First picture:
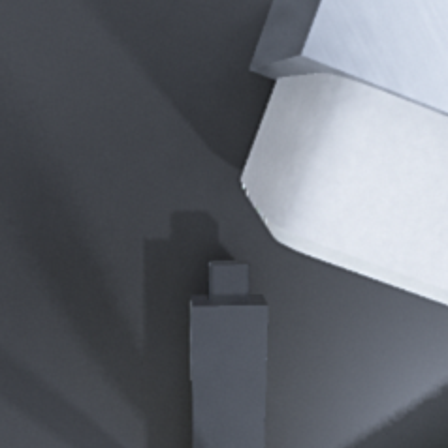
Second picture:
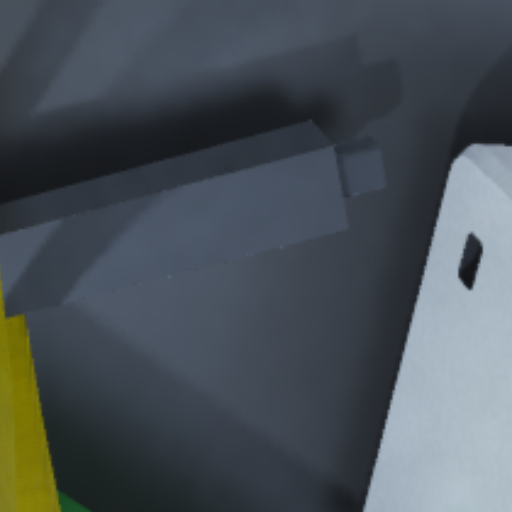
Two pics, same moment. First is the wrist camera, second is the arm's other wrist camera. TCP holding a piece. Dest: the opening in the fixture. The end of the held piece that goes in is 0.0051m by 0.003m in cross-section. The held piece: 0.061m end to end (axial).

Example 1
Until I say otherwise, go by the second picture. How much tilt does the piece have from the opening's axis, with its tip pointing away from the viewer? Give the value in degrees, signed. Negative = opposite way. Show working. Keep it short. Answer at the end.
If it were straight, the piece would be seen about 67° from end-on
It's seen about 75° from end-on
Its tail end leans 75 - 67 = 8° away from the viewer, so its tip points toward the viewer
Final answer: -8

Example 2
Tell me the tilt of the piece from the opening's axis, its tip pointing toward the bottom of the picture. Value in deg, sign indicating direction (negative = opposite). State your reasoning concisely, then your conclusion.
Tip at (377, 161)
30 mm back along its center line: (84, 239)
If it were straight, that would be at (76, 143)
The difference has a component of 95.2 px toward the bottom of the picture
At about 9.98 px/mm, that's 95.2 / 9.98 = 9.5 mm
Its tail end leans asin(9.5 / 30) = 18° that way, so its tip points toward the top of the picture
Final answer: -18

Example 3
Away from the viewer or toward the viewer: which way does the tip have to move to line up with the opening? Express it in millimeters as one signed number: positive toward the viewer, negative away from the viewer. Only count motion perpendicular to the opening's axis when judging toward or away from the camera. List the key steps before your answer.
The second picture: tip at (377, 161), opening at (470, 261)
The first picture: tip at (229, 262), opening at (319, 224)
Let g be the gap along the axis, d the offset away from the second picture's camera, and s the offset downward in the second picture
s ≈ -9.2 mm
In the second picture it looks 8.1 mm out along the axis: 0.89 g + 0.45 d + 0.02 s = 8.1
In the first picture it looks 8.3 mm out along the axis: 1.0 g - 0.09 d + 0.02 s = 8.3
Solving: g = 8.6 mm, d = 1.4 mm
Final answer: +1.4

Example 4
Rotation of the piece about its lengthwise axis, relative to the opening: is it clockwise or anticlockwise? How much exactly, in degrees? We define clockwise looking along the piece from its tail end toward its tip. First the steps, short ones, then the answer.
Across its tip, its midline runs from (374, 138) to (381, 183)
Matched to the opening, that would run from (374, 138) to (381, 183)
So it's rolled about 0°
Final answer: 0 degrees

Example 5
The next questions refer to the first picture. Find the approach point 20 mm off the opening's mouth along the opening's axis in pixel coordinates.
(256, 376)

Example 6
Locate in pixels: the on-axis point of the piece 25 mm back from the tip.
(226, 444)

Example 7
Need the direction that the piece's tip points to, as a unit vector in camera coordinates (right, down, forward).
[-0.01, -0.94, -0.35]

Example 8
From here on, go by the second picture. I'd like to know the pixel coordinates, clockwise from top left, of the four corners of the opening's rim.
(469, 228), (484, 245), (471, 293), (456, 276)

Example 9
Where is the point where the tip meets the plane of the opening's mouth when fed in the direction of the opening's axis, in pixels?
(464, 166)

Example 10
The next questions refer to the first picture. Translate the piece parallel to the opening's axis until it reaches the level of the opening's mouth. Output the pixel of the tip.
(254, 196)
